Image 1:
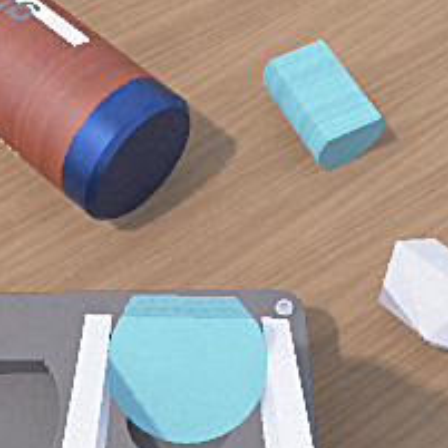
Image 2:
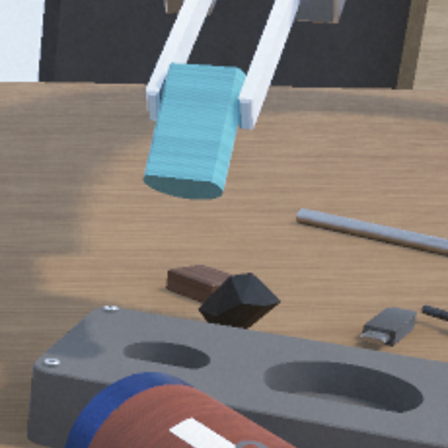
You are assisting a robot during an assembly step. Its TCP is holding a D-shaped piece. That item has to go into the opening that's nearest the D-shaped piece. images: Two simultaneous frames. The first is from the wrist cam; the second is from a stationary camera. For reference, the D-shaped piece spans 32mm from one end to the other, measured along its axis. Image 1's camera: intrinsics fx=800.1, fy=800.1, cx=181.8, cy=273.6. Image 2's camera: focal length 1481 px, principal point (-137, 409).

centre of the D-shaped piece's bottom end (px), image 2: (182, 186)
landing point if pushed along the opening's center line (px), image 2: (162, 355)
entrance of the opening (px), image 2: (166, 355)
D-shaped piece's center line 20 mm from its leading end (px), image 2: (198, 116)
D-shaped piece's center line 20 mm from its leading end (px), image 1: (185, 349)
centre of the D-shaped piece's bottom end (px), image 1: (183, 331)
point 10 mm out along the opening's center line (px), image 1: (178, 399)
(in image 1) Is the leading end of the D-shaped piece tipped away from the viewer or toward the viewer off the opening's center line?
away
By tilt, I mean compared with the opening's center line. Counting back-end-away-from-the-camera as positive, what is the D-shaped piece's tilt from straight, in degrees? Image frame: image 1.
-30.0 degrees
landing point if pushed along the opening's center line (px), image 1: (184, 411)
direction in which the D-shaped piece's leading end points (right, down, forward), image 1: [-0.01, -0.06, 1.00]
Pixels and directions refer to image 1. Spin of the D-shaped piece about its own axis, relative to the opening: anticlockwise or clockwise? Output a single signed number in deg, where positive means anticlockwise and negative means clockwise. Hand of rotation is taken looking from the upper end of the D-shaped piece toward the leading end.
-1.5
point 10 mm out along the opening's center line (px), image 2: (170, 321)
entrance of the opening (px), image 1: (179, 412)
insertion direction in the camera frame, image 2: [-0.04, 0.93, 0.36]
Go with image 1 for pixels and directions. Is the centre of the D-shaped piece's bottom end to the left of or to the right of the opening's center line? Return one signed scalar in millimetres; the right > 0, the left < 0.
1.1
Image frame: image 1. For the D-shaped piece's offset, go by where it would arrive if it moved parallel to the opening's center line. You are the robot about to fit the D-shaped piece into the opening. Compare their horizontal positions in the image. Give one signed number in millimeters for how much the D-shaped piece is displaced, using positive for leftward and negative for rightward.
-1.1 mm
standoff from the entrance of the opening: 48.4 mm
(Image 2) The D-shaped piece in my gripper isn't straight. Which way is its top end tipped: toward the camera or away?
Away from the camera.
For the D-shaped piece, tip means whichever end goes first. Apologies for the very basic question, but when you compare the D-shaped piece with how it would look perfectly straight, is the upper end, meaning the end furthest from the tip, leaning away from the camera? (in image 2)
Yes
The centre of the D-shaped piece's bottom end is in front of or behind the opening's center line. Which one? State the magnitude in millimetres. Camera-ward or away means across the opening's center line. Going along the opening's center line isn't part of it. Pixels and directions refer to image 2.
0.0 mm
